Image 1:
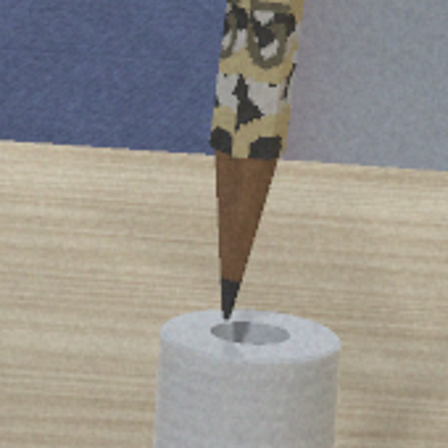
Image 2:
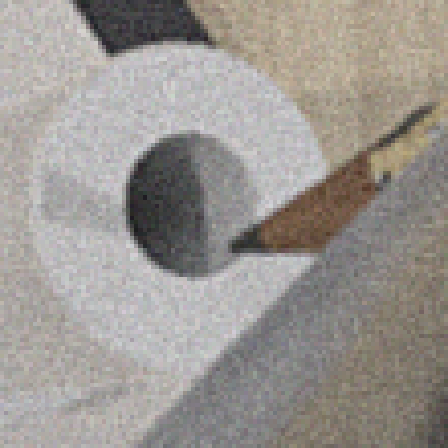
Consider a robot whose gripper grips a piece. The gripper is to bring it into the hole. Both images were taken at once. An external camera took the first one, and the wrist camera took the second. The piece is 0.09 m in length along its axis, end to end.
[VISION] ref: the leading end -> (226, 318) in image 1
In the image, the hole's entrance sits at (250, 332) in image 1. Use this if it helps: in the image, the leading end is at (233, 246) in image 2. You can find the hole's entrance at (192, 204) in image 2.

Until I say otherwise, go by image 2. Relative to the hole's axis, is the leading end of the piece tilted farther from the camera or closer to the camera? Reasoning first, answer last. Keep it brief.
If it were straight, the piece would be seen about 29° from end-on
It's seen about 34° from end-on
Its back end leans 34 - 29 = 5° farther from the camera, so its leading end points closer to the camera
So: Closer
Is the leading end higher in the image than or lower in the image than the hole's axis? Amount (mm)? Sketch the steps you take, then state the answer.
Leading end at (233, 246), hole at (192, 204)
Gap along the axis ≈ 2.0 mm
Pushed straight in, it lands at (218, 250)
Its miss has a component of 50.3 px down in the image
Scale that way ≈ 15.55 px/mm
Offset = 50.3 / 15.55 = 3.2 mm
So: Lower, 3.2 mm
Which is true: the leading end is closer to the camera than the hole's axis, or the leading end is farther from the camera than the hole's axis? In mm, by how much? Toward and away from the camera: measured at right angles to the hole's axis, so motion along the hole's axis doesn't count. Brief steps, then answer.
Image 2: leading end at (233, 246), hole at (192, 204)
Image 1: leading end at (226, 318), hole at (250, 332)
Let g be the gap along the axis, d the offset away from image 2's camera, and s the offset downward in image 2
s ≈ 3.2 mm
In image 2 it looks 1.8 mm out along the axis: 0.47 g + 0.88 d - 0.02 s = 1.8
In image 1 it looks 1.4 mm out along the axis: 0.96 g - 0.26 d - 0.06 s = 1.4
Solving: g = 1.9 mm, d = 1.1 mm
So: Farther, 1.1 mm
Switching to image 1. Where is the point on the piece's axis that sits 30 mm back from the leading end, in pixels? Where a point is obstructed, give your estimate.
(257, 66)
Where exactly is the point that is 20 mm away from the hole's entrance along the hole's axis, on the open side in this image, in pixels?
(260, 162)
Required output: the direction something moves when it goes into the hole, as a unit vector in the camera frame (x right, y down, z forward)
[-0.06, 1.00, -0.01]
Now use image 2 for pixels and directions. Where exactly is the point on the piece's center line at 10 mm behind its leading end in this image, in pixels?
(324, 218)
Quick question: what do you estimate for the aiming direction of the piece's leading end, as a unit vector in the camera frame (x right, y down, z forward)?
[-0.68, 0.26, 0.68]
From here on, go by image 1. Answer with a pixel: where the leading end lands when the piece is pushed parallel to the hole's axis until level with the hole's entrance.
(225, 335)
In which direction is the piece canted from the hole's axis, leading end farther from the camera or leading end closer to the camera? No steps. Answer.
Farther
